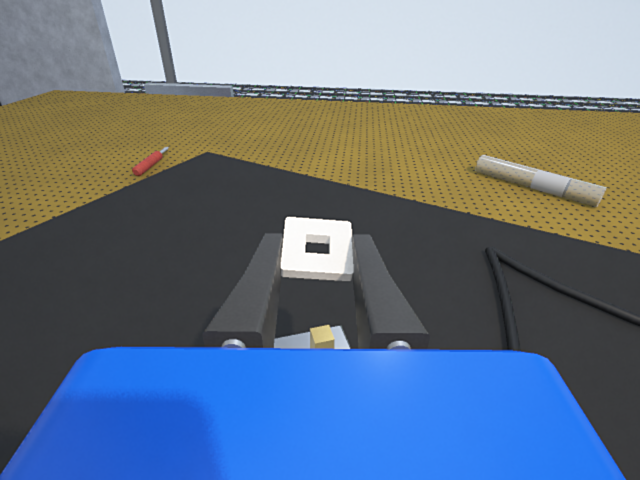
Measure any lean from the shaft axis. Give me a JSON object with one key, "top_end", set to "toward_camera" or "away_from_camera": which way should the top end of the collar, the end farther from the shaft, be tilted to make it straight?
{"top_end": "away_from_camera"}
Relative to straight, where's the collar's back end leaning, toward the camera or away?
It's leaning toward the camera.
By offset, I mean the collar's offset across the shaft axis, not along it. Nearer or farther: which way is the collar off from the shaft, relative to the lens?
Farther
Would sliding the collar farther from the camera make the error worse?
Yes
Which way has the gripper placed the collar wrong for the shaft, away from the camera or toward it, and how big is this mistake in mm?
Away from the camera, 8.2 mm.
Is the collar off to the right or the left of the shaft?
It's off to the left.
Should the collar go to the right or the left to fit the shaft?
It should go to the right.
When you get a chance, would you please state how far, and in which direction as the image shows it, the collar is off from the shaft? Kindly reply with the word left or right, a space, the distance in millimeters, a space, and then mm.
left 2.5 mm
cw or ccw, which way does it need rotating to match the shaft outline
ccw
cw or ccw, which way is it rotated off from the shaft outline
cw
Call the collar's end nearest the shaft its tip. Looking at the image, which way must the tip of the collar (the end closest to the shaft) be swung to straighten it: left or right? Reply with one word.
right
